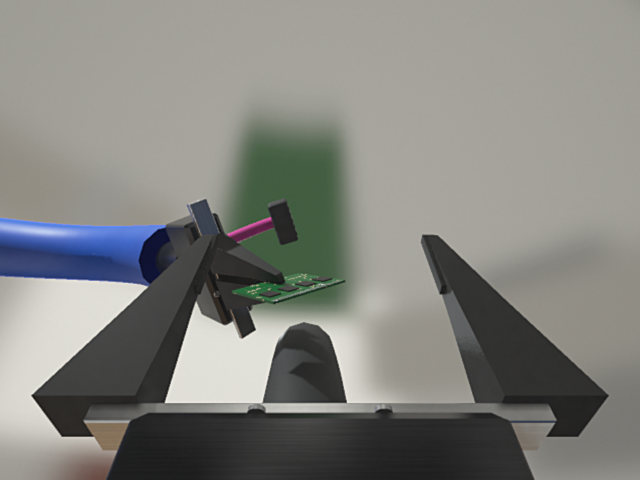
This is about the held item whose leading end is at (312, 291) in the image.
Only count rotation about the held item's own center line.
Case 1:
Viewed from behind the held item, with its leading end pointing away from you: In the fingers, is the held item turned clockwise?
no
